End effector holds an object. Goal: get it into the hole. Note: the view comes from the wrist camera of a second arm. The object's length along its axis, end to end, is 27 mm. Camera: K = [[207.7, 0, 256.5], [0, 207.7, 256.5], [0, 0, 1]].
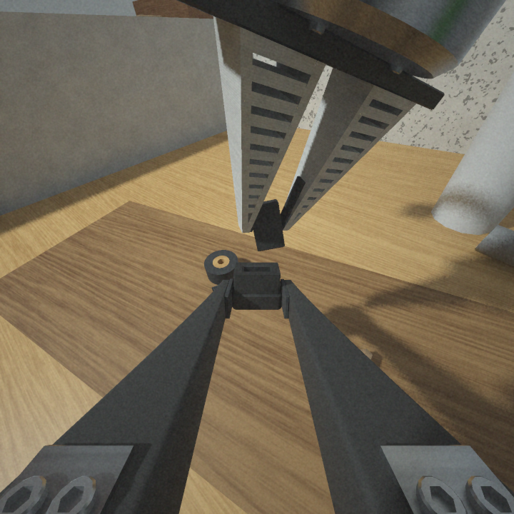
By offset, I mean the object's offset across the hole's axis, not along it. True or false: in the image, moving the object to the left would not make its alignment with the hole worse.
True
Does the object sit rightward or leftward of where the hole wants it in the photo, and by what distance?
Rightward, 8 mm
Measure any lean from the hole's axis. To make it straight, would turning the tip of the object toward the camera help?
Yes
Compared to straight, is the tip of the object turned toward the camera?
No
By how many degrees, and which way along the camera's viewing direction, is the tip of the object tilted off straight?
7° away from the camera
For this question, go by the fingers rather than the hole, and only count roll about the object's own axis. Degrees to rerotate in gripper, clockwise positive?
-27°
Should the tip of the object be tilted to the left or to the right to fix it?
The tip should be tilted to the left.
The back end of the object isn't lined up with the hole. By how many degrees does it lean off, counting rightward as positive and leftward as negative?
-11°
